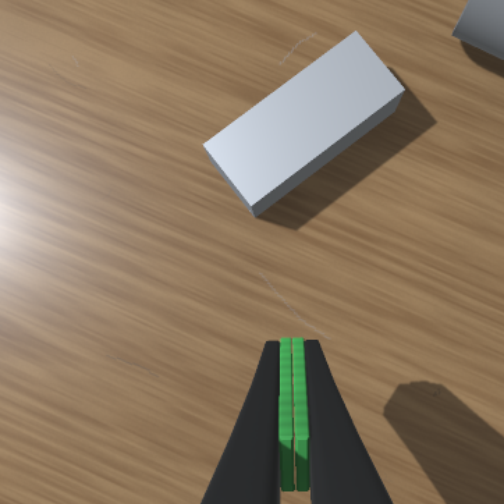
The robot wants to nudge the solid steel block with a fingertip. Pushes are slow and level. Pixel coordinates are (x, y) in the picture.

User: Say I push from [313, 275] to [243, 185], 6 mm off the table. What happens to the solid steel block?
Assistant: It slides, and turns clockwise by about 20° (seen from above).
